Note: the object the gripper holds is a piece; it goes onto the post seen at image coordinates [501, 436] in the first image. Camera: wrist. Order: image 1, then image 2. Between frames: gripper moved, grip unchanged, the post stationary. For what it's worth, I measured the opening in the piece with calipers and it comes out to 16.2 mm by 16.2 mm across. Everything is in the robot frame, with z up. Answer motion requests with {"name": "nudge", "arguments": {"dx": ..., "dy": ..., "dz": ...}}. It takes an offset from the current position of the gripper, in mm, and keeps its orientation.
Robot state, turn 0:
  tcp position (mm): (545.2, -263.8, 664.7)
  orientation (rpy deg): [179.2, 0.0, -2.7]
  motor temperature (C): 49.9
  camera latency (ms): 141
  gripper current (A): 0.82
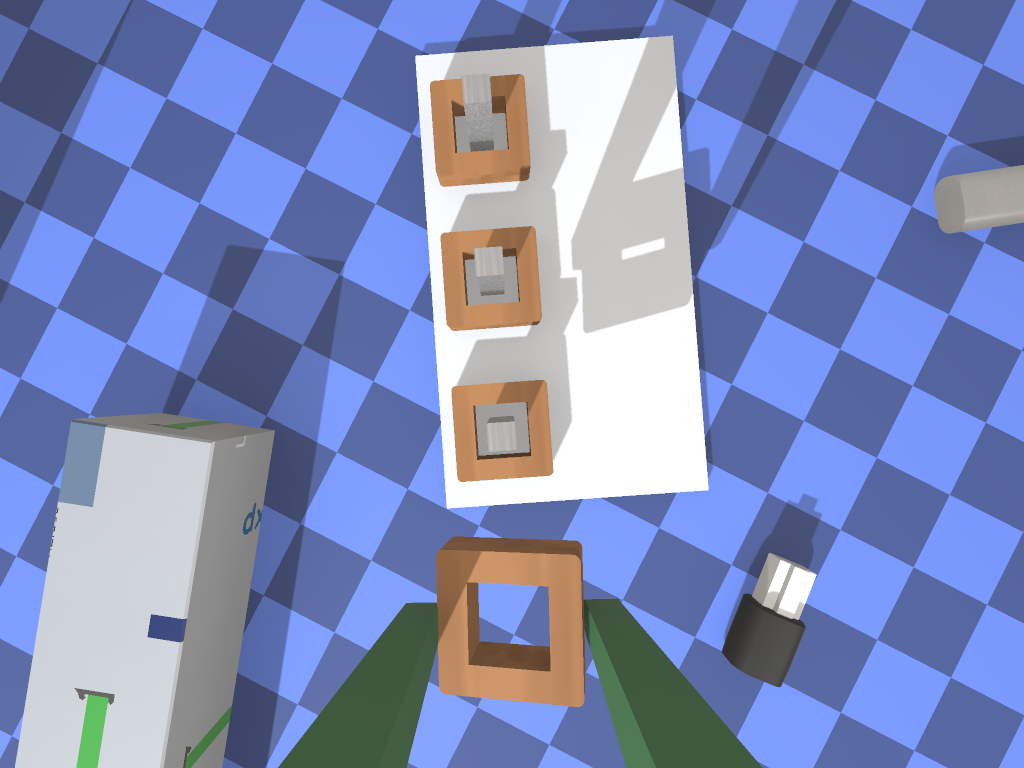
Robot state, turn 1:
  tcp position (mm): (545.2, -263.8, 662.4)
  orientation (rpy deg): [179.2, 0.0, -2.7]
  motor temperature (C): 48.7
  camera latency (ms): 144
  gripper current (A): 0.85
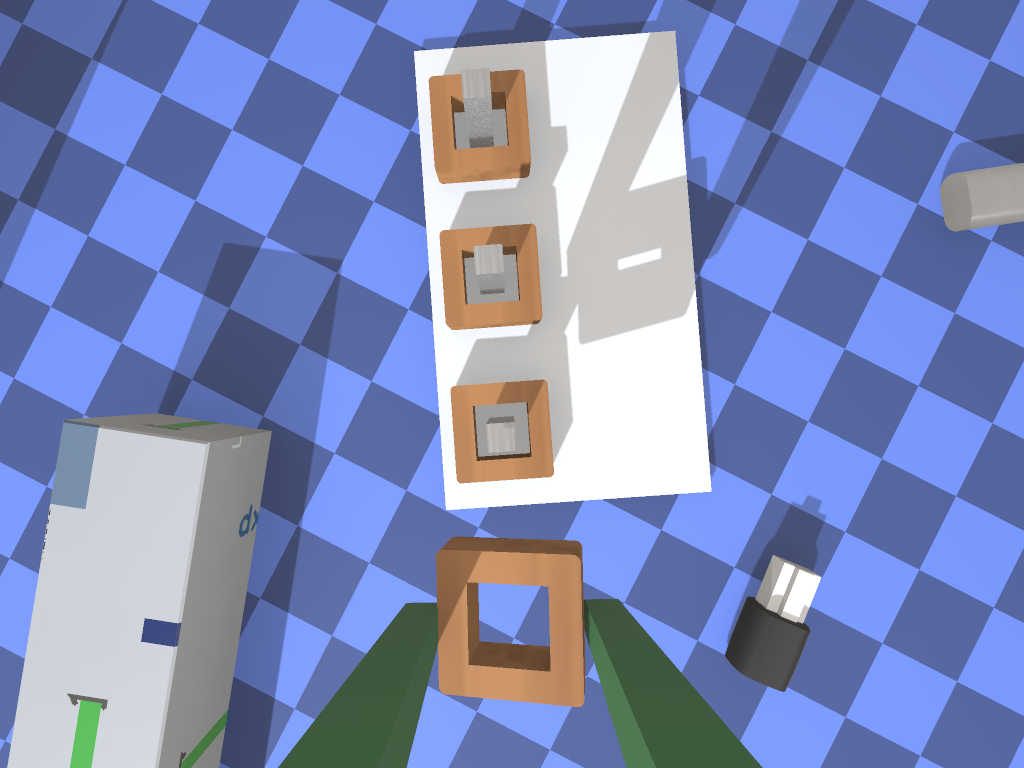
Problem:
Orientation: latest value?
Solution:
[179.2, 0.0, -2.7]

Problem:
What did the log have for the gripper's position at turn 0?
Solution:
(545.2, -263.8, 664.7)
